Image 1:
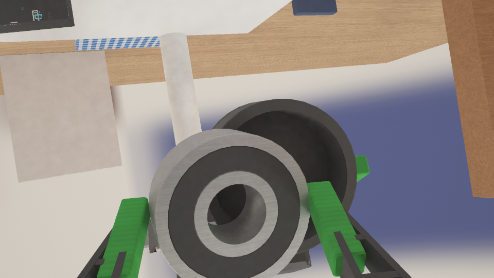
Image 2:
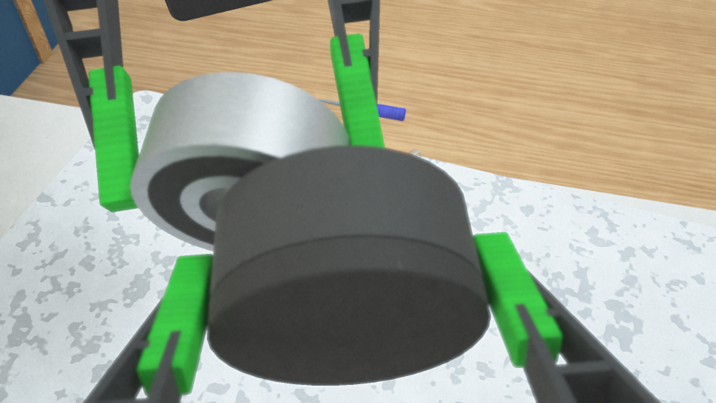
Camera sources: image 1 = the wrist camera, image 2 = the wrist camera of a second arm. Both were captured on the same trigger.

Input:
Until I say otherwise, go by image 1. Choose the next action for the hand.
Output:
Tilt the gripped bearing's rear end 8° left and 2° up in the image, pivoting on its leading end. Move the gripped bearing 22 mm right and 6 mm up in the image. Then slide it straight in.
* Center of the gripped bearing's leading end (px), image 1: (220, 198)
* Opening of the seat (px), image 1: (282, 178)
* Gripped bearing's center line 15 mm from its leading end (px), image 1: (233, 210)
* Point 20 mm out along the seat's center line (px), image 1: (300, 189)
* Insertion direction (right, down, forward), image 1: [-0.17, -0.06, 0.98]
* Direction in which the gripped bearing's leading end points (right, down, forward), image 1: [-0.31, -0.09, 0.95]
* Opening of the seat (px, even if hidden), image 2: (342, 225)
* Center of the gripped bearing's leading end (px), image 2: (239, 209)
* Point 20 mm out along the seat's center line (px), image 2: (337, 156)
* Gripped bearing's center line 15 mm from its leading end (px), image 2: (250, 155)
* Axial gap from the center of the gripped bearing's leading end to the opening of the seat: 4 mm
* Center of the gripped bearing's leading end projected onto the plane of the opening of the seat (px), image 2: (238, 223)
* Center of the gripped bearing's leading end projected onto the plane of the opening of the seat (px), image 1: (219, 196)
